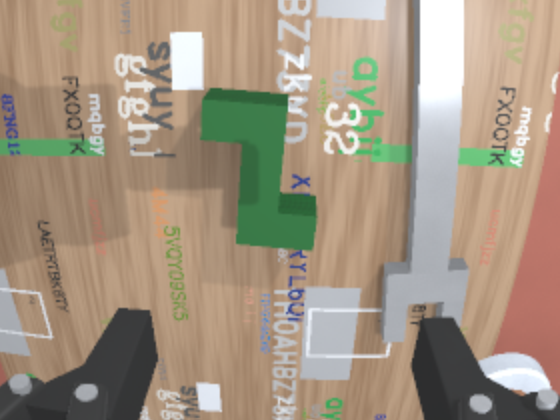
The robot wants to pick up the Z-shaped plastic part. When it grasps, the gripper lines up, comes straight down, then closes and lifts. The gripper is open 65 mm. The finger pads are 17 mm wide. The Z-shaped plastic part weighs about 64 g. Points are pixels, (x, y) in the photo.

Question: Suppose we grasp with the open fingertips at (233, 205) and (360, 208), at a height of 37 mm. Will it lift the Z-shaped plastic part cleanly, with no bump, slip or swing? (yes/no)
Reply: no
